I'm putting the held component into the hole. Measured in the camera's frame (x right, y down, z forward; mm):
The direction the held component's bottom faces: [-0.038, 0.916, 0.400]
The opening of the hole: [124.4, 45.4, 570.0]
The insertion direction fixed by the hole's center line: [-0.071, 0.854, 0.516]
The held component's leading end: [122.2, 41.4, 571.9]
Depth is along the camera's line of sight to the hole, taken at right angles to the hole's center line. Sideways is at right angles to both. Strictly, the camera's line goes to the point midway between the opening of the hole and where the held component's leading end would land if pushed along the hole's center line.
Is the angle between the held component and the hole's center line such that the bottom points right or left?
Right
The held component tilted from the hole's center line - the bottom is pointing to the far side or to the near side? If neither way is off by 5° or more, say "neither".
Near side
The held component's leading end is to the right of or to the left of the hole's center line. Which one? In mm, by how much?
Left, 3.4 mm
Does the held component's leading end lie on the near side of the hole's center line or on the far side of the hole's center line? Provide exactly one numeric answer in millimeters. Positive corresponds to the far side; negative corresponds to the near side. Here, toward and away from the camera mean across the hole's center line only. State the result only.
2.8
